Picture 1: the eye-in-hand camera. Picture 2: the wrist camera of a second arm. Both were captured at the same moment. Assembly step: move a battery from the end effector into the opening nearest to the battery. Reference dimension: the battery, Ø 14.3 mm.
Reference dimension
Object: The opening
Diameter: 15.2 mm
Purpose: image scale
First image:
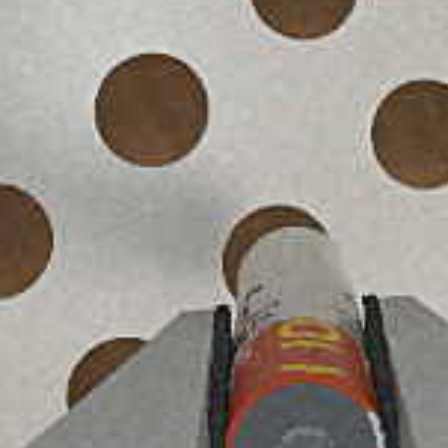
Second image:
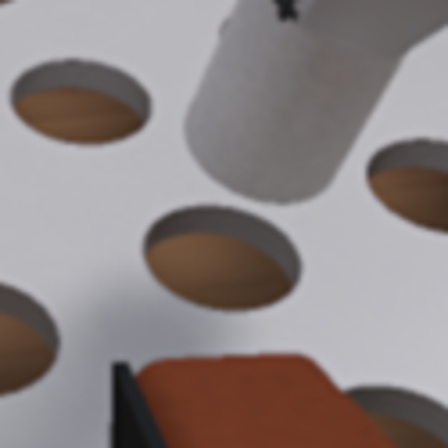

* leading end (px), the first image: (295, 282)
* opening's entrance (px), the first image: (278, 261)
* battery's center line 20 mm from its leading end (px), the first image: (298, 336)
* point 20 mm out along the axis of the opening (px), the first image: (300, 282)
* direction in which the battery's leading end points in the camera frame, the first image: [-0.06, -0.13, 0.99]
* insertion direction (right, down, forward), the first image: [-0.19, 0.03, 0.98]
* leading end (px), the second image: (259, 146)
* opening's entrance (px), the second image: (221, 256)
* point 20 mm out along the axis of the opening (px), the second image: (265, 81)
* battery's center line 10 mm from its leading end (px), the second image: (301, 64)
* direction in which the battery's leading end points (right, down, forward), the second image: [-0.15, 0.56, 0.82]
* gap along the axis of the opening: 13.0 mm
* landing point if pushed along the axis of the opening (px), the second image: (231, 255)
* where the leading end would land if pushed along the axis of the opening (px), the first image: (281, 268)
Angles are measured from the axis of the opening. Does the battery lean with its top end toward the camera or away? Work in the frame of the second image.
toward
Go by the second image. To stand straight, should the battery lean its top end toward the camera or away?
away
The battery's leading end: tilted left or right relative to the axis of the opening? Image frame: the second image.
left
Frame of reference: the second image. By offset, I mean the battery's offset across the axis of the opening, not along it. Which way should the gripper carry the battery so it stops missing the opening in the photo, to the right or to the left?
It should carry it to the left.
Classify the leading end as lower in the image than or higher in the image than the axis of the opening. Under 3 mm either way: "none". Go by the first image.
none
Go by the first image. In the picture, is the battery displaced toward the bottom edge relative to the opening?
Yes
